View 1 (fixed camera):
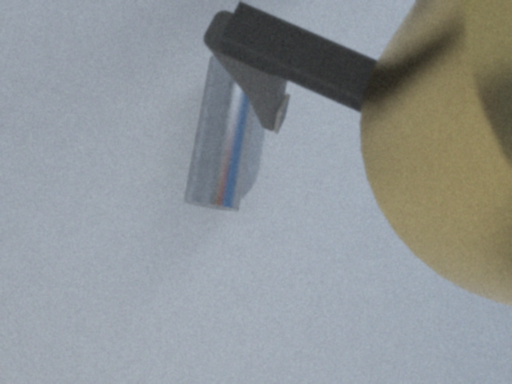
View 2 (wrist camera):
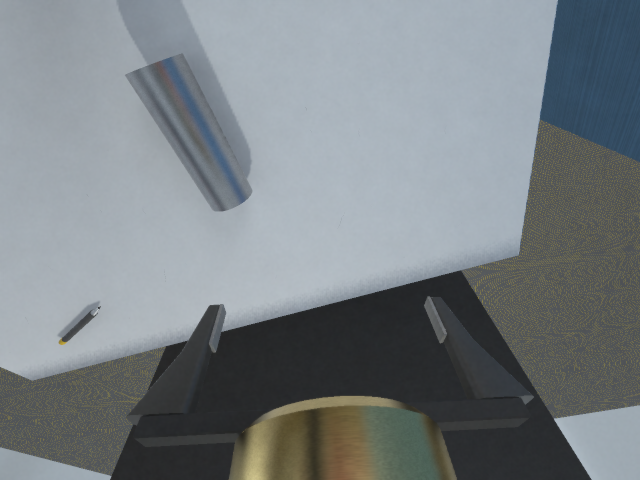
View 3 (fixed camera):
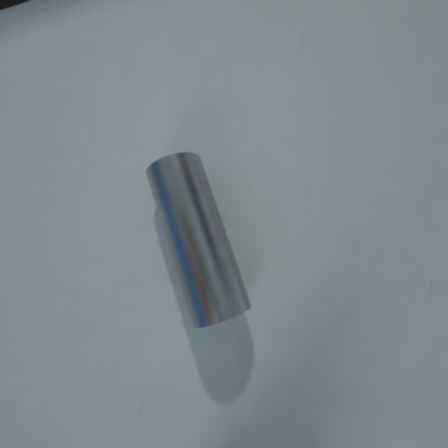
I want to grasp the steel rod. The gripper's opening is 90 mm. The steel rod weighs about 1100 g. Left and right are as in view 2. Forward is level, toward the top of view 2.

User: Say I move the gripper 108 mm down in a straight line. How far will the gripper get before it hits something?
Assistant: All the way
